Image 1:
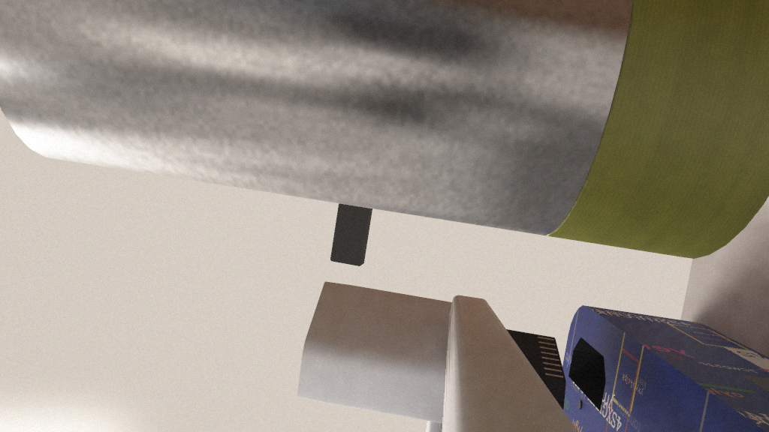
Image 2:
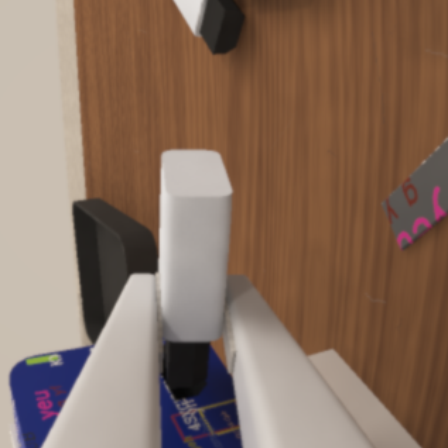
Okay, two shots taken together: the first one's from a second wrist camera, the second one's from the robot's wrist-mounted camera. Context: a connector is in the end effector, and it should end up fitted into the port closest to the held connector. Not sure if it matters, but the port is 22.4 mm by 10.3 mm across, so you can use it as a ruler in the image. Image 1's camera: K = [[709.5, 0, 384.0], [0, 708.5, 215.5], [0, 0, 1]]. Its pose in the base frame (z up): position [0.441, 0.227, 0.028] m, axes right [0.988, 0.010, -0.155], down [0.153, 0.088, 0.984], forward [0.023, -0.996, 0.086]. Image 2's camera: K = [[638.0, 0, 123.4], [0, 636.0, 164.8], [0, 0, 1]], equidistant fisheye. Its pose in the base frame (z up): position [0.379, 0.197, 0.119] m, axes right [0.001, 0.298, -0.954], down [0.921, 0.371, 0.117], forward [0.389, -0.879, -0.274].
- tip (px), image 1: (555, 377)
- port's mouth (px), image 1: (587, 369)
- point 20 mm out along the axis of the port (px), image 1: (496, 356)
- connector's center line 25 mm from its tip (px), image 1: (435, 357)
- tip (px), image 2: (185, 360)
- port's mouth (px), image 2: (178, 369)
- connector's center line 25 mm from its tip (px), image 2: (190, 275)
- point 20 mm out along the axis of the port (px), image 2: (182, 310)
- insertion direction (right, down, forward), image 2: [0.00, 0.91, 0.40]
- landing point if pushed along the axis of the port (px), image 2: (183, 385)
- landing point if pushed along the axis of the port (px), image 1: (595, 383)

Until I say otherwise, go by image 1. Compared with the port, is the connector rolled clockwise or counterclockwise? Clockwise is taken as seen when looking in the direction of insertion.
clockwise

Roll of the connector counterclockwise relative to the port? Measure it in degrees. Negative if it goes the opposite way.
-19

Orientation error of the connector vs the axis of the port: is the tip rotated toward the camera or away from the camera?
toward

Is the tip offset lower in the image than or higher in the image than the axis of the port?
lower

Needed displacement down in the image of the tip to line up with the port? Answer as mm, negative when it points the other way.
-2.6

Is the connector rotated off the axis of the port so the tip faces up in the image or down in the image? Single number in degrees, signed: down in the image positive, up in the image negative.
1

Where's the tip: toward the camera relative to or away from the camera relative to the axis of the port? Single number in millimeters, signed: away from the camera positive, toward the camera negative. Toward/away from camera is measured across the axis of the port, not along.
-5.7

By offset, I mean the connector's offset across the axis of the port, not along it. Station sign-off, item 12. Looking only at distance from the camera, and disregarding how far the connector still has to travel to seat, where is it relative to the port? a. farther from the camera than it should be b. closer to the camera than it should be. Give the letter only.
b

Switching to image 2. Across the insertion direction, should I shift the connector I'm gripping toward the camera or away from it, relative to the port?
I should shift it away from the camera.

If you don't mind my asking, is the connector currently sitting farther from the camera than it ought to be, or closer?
closer
